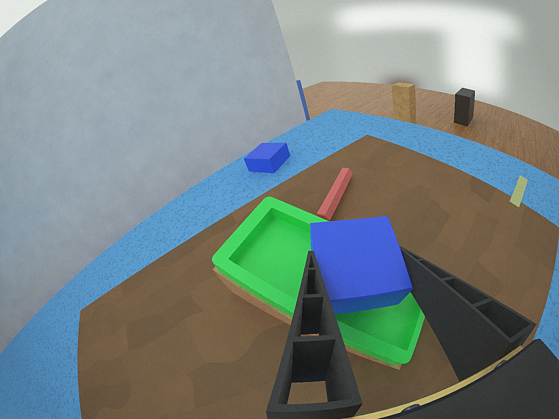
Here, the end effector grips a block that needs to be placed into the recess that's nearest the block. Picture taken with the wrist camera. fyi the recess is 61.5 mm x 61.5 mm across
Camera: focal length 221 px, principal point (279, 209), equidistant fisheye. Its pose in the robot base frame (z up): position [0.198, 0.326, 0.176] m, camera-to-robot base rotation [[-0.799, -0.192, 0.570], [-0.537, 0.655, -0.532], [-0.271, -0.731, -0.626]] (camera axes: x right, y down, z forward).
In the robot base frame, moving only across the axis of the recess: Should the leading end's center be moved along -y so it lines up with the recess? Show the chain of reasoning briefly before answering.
Move right ≈ 23.7 mm, along [-0.82, -0.54, -0.21]
Move toward the bottom of the picture ≈ 17.3 mm, along [-0.52, 0.84, -0.14]
y: 23.7 × -0.54 + 17.3 × 0.84 = 1.7 mm
Answer: no

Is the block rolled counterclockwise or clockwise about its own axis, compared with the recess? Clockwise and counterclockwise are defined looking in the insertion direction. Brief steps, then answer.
Across its leading end, its midline runs from (314, 278) to (387, 269)
Matched to the recess, that would run from (318, 259) to (387, 288)
So it's rolled about 33° counterclockwise
Answer: counterclockwise

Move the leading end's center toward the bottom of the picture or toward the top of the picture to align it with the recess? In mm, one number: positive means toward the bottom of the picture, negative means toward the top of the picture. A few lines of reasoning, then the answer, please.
Leading end at (352, 274), recess at (385, 296)
Gap along the axis ≈ 7.1 mm
Pushed straight in, it lands at (350, 278)
Its miss has a component of 22.3 px toward the top of the picture
Scale that way ≈ 1.29 px/mm
Offset = 22.3 / 1.29 = 17.3 mm
Answer: 17.3

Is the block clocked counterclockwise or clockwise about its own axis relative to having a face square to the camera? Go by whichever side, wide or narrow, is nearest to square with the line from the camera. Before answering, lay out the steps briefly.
Across its leading end, its midline runs from (314, 278) to (387, 269)
Square to the camera, that would run from (317, 262) to (388, 285)
So it's rolled about 27° counterclockwise
Answer: counterclockwise

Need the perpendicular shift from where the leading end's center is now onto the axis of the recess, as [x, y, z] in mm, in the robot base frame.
[-28.3, 1.8, -7.4]

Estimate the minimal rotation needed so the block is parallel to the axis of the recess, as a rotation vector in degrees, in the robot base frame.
[0, -4, 0]

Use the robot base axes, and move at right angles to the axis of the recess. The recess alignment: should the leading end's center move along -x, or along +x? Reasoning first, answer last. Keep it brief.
Move right ≈ 23.7 mm, along [-0.82, -0.54, -0.21]
Move toward the bottom of the picture ≈ 17.3 mm, along [-0.52, 0.84, -0.14]
x: 23.7 × -0.82 + 17.3 × -0.52 = -28.4 mm
Answer: -x

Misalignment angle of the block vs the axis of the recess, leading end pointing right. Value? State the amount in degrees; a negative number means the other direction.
4
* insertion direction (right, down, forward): [0.06, 0.66, 0.75]
